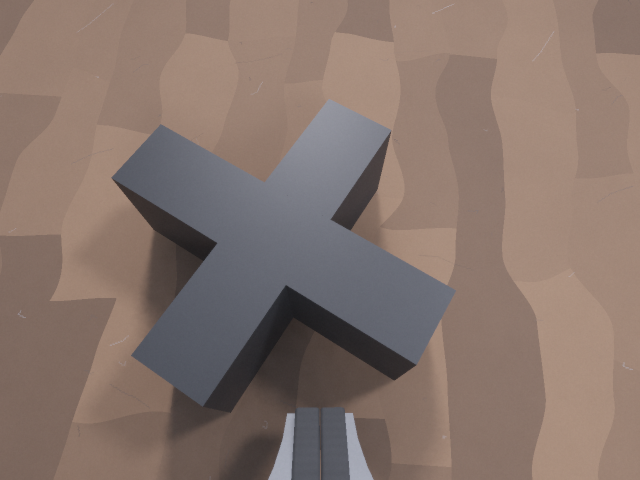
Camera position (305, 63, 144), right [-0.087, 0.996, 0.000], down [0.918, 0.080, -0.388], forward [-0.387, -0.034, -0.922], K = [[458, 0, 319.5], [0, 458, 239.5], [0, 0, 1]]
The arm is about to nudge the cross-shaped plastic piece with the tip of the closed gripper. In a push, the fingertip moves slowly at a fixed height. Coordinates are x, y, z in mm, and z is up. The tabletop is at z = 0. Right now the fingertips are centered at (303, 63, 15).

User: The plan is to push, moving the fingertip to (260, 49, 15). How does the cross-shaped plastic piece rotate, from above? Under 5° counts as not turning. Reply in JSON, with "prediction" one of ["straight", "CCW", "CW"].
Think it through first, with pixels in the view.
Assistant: The push goes from (320, 423) to (285, 263).
In the view, it goes mostly up.
The center of mass is at (280, 255).
The push's line passes through the center of mass.
Pushing up, through the center of mass, slides it with almost no turn.
Answer: {"prediction": "straight"}

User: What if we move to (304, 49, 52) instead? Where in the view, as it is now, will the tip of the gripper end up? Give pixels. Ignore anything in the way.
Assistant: (242, 416)

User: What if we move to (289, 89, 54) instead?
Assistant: (459, 355)

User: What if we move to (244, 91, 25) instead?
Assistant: (435, 212)

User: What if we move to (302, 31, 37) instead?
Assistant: (175, 404)

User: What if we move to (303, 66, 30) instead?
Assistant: (333, 423)
